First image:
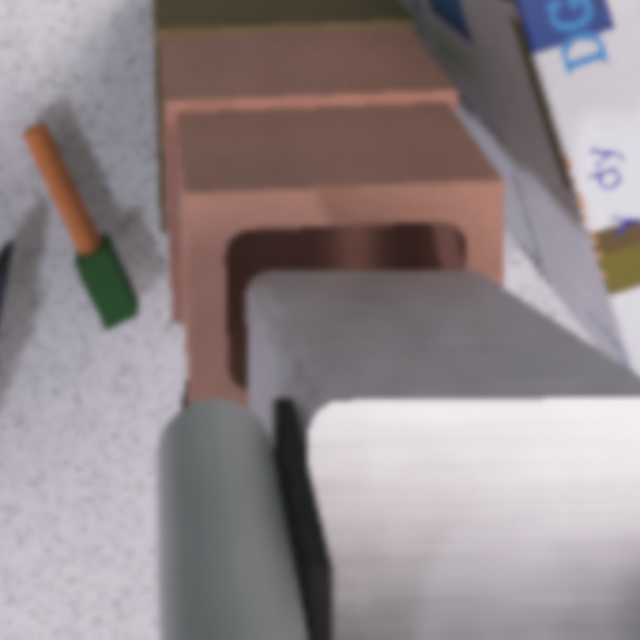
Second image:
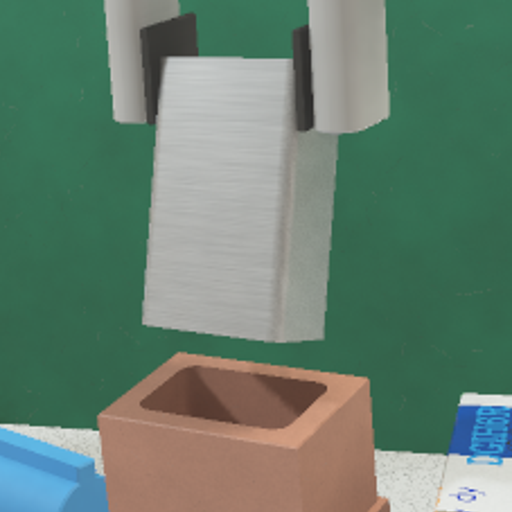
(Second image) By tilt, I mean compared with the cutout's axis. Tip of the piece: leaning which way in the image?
Left

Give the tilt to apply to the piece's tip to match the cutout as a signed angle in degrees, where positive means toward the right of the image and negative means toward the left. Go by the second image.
+9.6°

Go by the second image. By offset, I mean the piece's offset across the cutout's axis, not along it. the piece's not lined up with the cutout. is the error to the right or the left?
to the right

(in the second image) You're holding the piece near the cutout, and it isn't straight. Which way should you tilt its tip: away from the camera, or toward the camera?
away

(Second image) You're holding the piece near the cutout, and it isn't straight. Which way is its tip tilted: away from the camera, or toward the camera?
toward
